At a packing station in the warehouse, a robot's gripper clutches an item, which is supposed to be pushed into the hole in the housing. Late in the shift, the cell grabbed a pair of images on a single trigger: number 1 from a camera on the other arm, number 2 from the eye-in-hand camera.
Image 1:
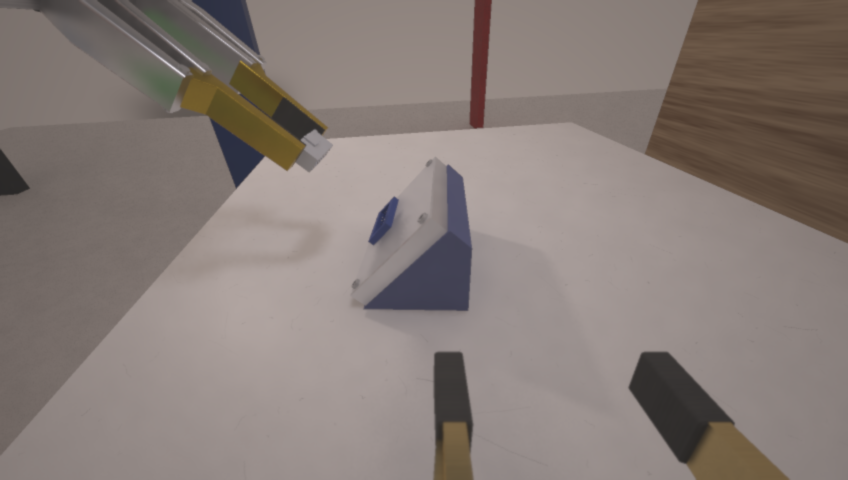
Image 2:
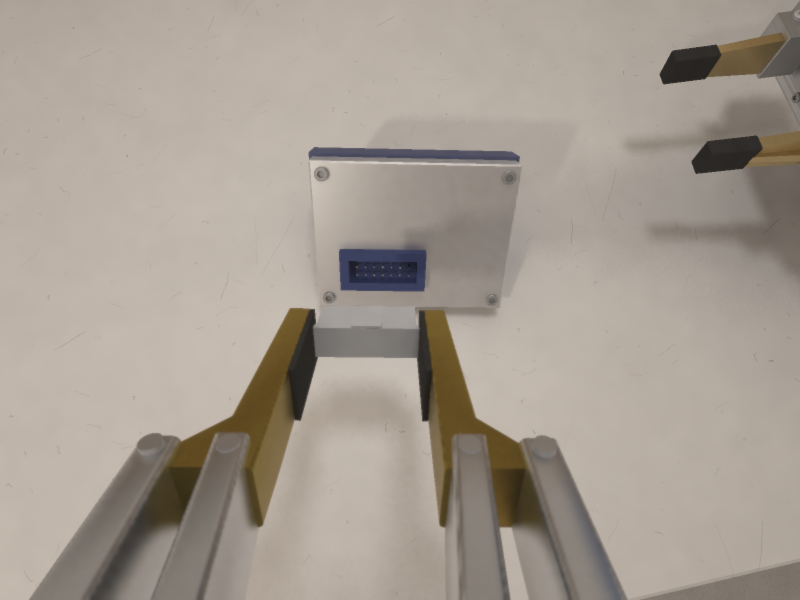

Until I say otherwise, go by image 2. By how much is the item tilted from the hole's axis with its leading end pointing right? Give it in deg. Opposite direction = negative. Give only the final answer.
0.0
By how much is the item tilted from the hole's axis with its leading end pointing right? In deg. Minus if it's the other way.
0.0
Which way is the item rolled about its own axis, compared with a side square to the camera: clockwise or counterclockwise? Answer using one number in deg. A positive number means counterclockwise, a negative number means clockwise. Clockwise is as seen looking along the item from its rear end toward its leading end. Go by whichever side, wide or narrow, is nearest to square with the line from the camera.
5.7
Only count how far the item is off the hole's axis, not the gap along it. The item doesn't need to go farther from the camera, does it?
Yes, it does.
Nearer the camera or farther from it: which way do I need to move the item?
Farther from it.
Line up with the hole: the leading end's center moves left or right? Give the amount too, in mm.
right, 4.1 mm
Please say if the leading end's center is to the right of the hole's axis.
no
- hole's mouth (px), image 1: (381, 217)
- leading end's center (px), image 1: (322, 158)
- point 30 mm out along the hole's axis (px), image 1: (347, 191)
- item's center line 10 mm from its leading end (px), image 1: (309, 148)
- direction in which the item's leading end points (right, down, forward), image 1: [0.75, 0.57, 0.32]
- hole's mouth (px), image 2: (382, 272)
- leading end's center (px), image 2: (369, 318)
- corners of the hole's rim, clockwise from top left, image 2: (348, 261), (417, 262), (416, 283), (349, 282)
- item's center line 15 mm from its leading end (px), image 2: (366, 342)
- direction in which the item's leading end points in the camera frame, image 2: [-0.01, -0.47, 0.88]
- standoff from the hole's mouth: 55.8 mm
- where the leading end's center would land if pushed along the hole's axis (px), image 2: (375, 259)
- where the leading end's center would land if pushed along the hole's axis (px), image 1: (388, 209)
